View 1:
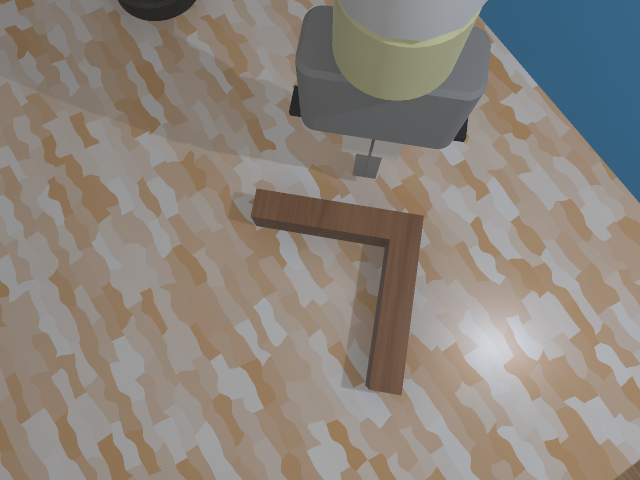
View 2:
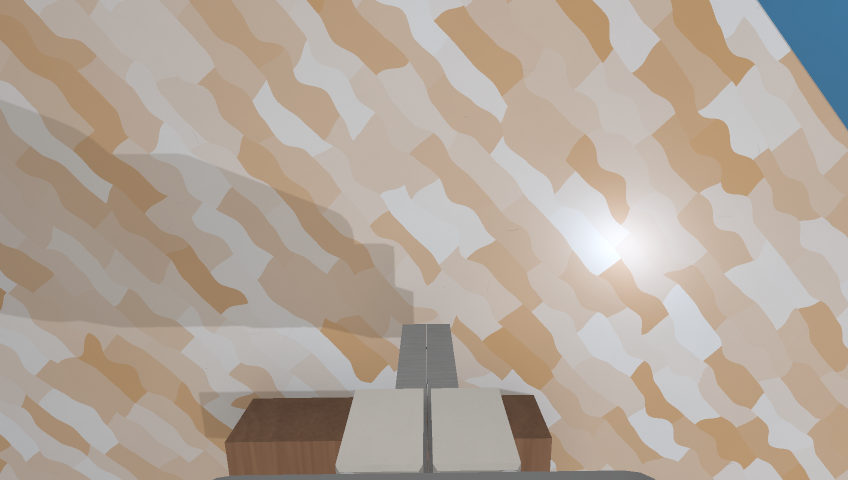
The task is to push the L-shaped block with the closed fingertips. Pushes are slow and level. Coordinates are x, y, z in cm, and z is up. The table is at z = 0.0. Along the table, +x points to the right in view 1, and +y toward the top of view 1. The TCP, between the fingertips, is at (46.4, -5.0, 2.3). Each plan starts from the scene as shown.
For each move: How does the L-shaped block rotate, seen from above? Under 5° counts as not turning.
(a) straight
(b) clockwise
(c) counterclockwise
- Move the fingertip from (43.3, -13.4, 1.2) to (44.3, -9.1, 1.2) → b
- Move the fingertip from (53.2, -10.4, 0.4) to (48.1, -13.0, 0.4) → a
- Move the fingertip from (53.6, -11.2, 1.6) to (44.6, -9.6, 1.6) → c
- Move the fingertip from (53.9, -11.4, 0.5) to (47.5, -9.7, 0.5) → c
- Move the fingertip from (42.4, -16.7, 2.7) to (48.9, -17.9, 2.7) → c
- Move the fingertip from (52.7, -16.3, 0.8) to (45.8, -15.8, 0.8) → b
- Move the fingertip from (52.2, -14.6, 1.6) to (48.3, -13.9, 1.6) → a
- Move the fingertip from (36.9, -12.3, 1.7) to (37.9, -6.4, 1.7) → b
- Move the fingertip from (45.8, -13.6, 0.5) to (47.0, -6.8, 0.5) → a
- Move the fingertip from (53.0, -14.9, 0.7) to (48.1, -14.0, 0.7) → a
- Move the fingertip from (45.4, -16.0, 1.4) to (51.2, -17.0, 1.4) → c
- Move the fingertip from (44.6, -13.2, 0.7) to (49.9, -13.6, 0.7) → a
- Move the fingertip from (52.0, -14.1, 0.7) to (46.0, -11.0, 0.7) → c
